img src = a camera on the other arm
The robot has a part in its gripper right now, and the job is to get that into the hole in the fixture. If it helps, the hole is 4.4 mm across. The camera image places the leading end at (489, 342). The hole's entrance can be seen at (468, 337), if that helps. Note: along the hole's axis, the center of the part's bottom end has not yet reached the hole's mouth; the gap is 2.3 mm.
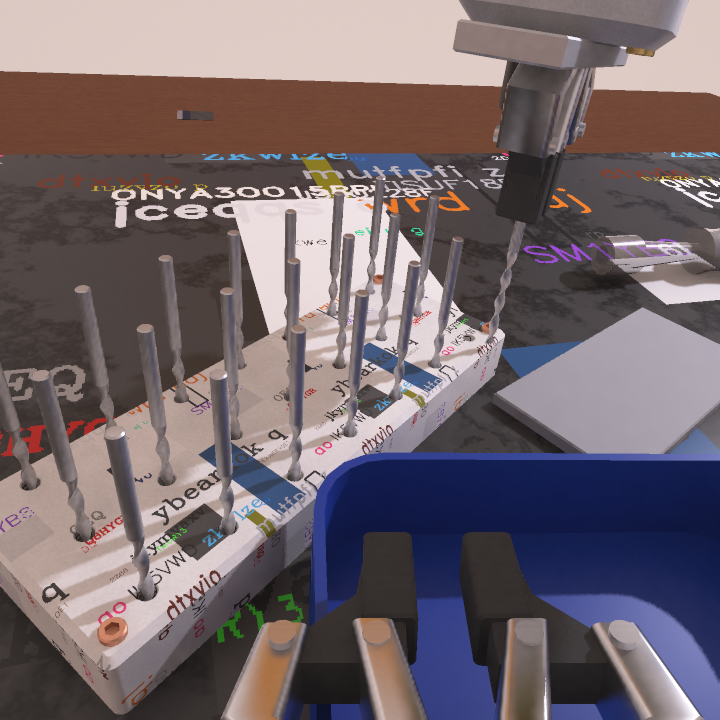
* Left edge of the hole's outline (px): (462, 336)
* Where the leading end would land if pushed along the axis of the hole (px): (487, 347)
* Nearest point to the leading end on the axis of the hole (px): (469, 332)
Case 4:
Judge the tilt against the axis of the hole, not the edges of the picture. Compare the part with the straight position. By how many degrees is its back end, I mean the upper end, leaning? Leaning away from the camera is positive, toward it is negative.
+7°
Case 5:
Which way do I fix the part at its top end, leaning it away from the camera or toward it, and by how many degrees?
Toward the camera, 7°
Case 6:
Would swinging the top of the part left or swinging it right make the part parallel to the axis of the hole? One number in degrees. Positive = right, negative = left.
-1
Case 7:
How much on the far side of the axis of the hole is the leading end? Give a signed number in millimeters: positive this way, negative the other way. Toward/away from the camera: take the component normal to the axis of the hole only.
-3.8
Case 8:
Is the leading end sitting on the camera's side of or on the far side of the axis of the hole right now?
Camera's side
